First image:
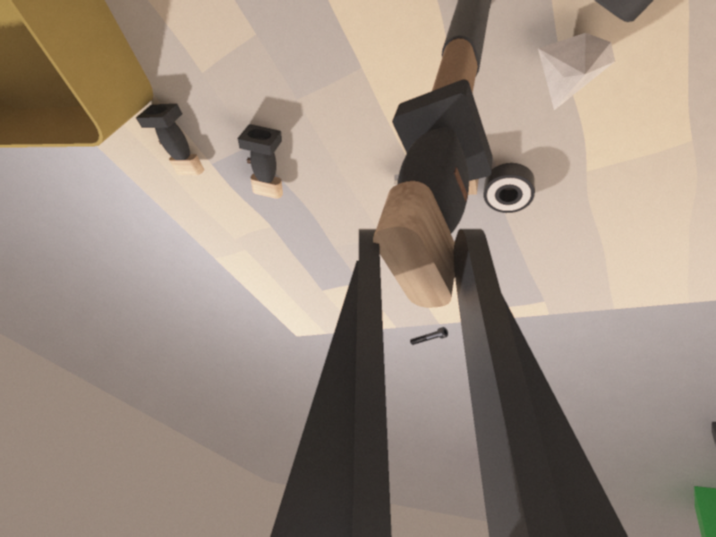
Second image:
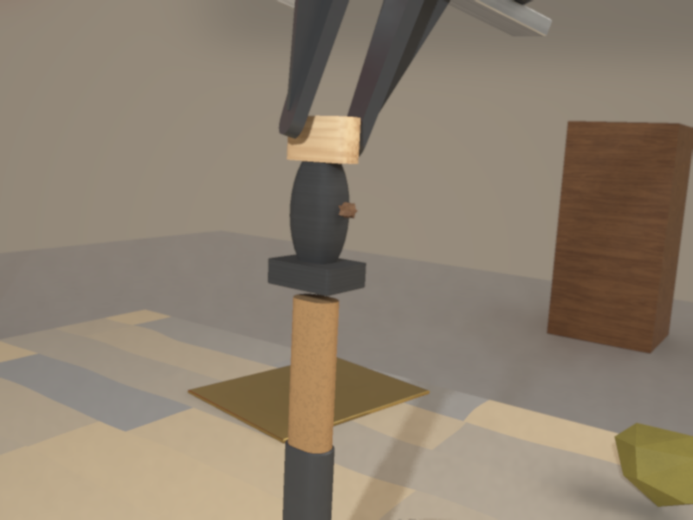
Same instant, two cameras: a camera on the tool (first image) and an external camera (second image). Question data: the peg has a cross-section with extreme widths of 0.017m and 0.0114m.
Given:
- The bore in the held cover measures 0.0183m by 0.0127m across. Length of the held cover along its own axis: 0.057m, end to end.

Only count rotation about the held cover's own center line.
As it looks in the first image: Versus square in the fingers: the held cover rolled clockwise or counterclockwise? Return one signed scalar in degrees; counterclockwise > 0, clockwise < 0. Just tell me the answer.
29
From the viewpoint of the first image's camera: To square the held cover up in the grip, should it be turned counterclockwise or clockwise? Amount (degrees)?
clockwise, 29 degrees
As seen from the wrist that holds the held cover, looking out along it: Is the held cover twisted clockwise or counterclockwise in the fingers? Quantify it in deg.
counterclockwise, 29 degrees
